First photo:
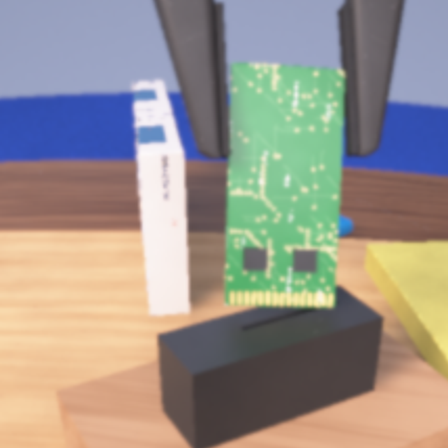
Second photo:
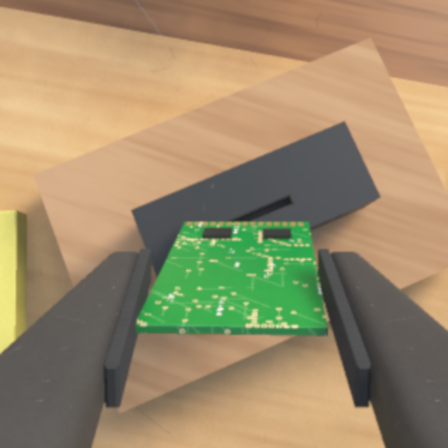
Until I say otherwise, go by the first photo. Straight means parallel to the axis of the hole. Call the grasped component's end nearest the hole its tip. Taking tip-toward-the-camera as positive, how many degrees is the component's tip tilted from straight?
20.0 degrees
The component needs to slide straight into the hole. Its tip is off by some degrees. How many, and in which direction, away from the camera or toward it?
20.0 degrees, toward the camera.
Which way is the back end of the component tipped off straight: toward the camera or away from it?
The back end is tipped away from the camera.
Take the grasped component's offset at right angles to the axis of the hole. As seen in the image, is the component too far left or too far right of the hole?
Too far left
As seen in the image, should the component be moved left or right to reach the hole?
Right
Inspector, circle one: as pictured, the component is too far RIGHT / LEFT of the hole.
Left
